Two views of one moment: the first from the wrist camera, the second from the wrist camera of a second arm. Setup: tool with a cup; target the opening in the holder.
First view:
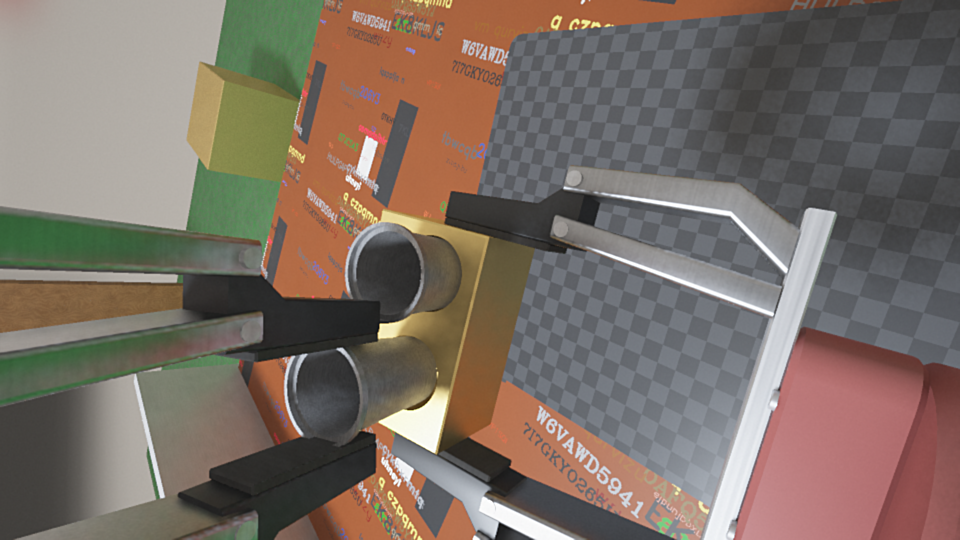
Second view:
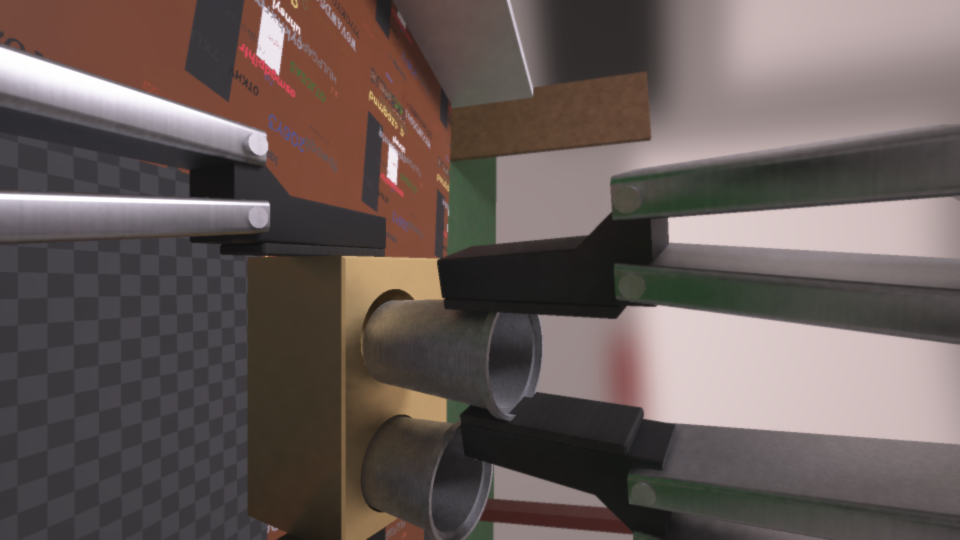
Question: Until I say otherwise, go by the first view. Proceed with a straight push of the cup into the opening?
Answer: No. Move the cup 1.7 mm farther from the camera. Then push it straight in.
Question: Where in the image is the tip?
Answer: (409, 369)
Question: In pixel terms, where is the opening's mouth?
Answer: (406, 372)
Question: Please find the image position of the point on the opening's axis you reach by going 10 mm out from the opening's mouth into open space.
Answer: (387, 378)
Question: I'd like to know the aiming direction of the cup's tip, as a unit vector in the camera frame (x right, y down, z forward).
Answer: [0.49, 0.01, 0.87]
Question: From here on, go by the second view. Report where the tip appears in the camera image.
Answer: (392, 341)
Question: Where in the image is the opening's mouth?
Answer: (394, 335)
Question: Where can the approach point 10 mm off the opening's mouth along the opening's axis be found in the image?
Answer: (423, 338)
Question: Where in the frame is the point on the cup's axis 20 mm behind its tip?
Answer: (452, 348)
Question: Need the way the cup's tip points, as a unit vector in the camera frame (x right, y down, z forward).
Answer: [-0.86, 0.00, 0.51]
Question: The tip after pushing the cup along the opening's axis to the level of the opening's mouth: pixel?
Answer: (391, 341)
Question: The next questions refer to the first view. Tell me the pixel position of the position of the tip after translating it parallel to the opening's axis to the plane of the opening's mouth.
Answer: (409, 369)
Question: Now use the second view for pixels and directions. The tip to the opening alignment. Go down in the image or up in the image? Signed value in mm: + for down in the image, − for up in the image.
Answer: -1.8
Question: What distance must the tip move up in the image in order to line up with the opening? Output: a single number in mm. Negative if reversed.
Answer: 1.8
